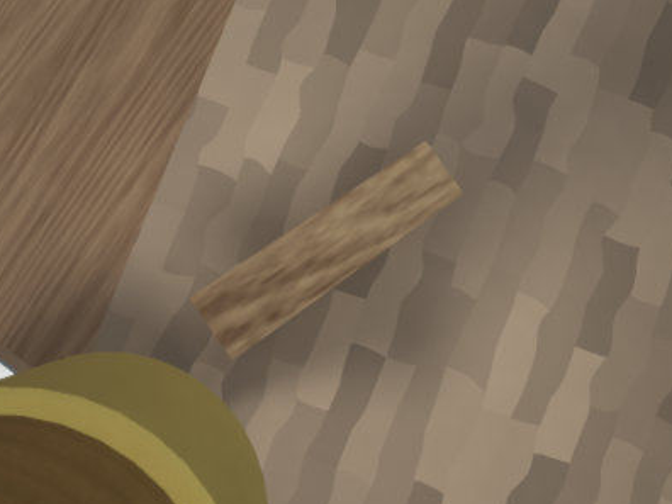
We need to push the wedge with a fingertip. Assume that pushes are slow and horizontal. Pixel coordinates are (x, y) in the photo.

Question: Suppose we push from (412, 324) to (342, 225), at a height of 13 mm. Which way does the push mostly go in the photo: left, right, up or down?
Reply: up

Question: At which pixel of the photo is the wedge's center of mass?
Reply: (304, 264)

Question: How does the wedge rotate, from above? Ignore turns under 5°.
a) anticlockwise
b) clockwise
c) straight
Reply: a
